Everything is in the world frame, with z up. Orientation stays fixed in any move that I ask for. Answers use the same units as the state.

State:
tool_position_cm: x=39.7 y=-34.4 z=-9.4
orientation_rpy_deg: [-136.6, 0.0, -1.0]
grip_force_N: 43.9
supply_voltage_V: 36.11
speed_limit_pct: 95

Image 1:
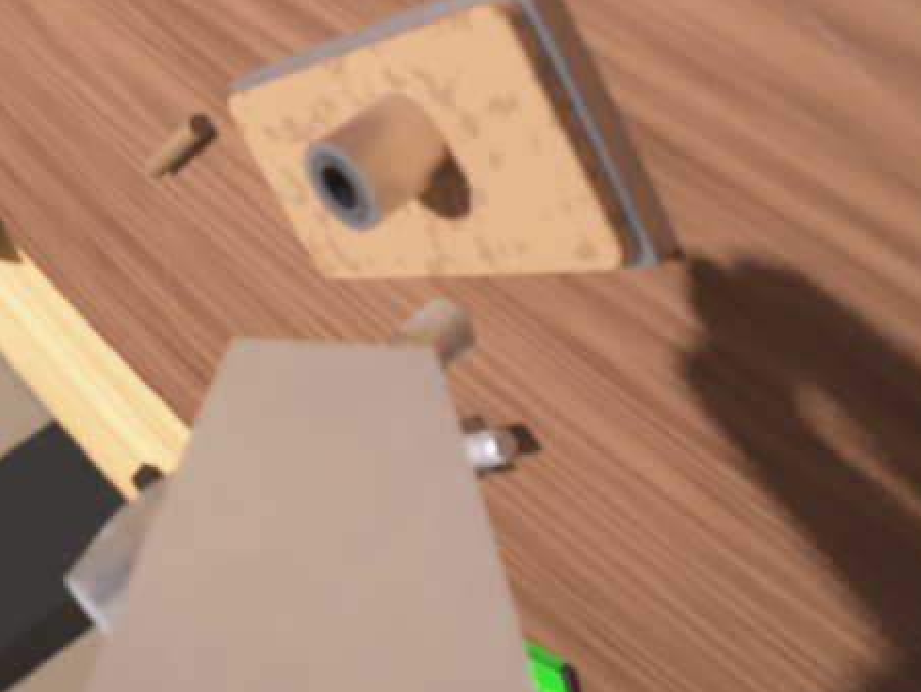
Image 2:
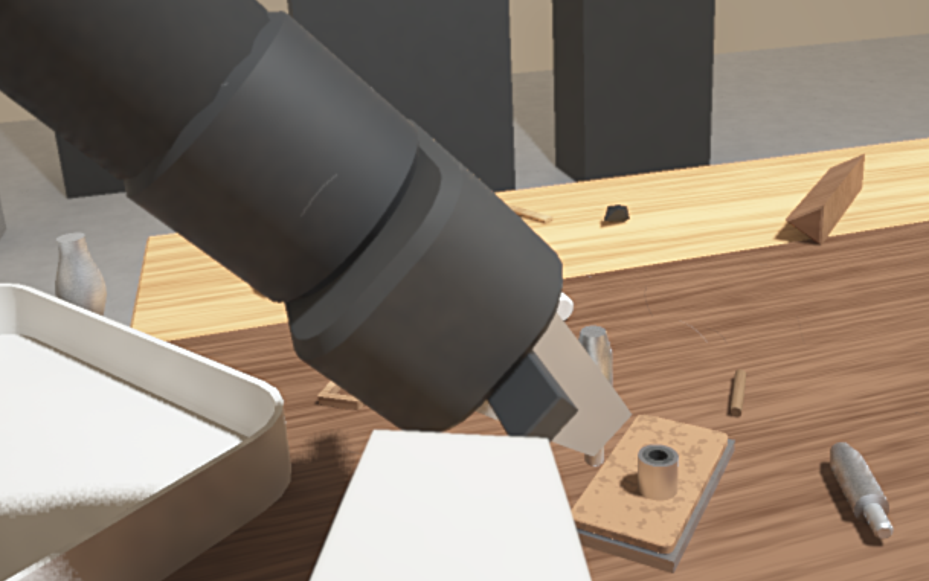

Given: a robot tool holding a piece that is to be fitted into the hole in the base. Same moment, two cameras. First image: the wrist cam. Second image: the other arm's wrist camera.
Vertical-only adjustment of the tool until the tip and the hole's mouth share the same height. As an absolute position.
x=39.7 y=-34.4 z=-10.5
